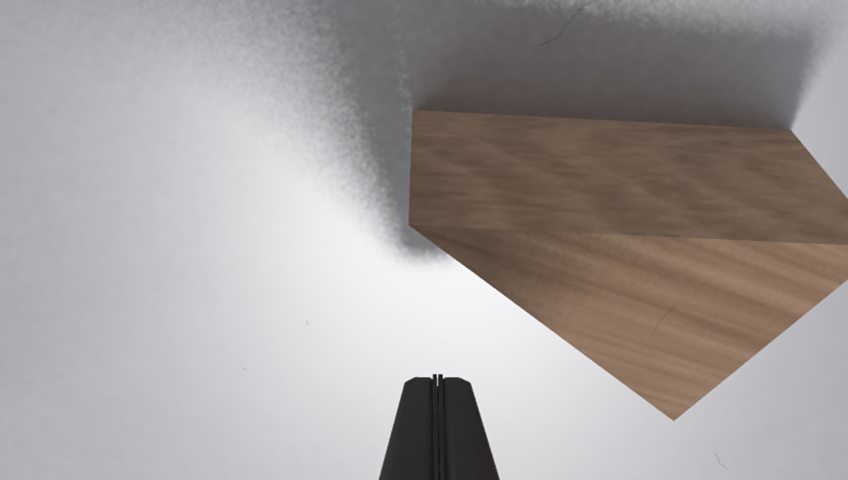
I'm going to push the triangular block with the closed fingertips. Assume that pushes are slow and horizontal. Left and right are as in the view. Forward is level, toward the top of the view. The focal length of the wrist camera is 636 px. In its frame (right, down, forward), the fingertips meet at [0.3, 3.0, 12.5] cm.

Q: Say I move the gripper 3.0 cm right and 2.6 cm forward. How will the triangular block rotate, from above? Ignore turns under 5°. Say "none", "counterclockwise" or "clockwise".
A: none
